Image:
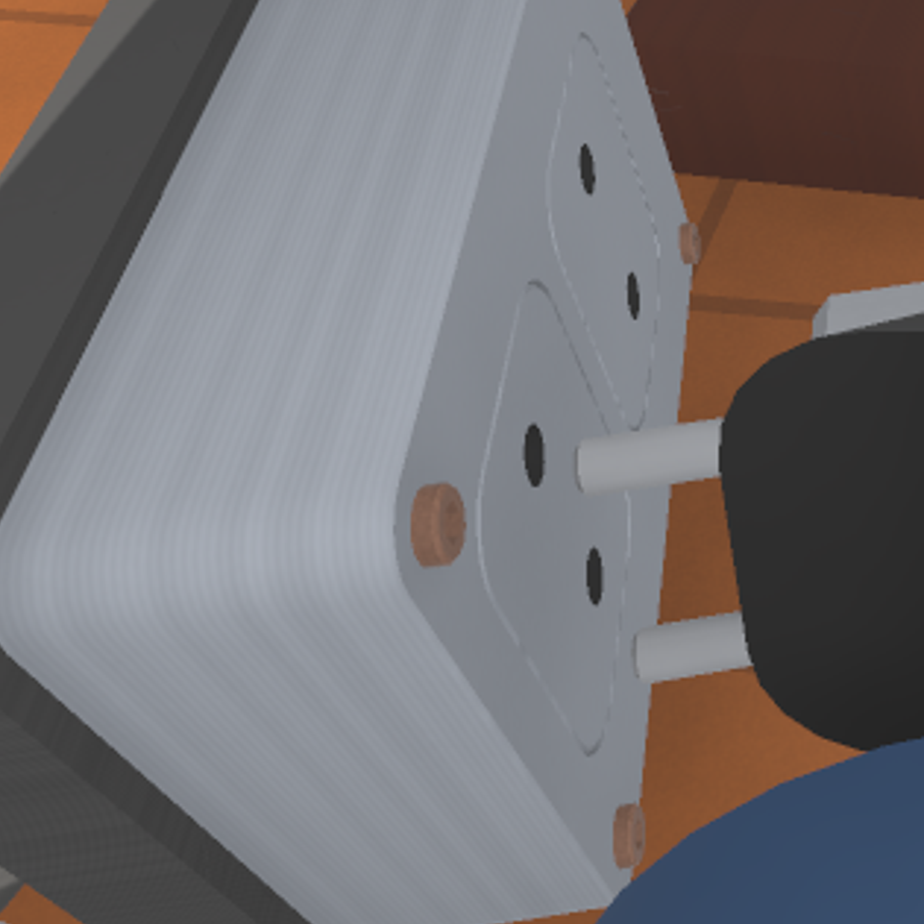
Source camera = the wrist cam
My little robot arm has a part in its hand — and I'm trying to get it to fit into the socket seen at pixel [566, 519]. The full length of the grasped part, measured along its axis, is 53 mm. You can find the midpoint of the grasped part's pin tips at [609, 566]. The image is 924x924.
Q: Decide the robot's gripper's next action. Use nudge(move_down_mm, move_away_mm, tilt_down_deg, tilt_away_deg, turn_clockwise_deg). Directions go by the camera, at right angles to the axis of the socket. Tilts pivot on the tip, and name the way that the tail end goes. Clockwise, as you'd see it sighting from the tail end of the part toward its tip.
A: nudge(-4.2, 11.7, 2, 1, -18)
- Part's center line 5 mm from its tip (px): [674, 555]
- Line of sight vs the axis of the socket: 74°
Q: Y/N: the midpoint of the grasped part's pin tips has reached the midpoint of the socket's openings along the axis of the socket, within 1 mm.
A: No
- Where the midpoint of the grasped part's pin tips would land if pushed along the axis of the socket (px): [522, 577]
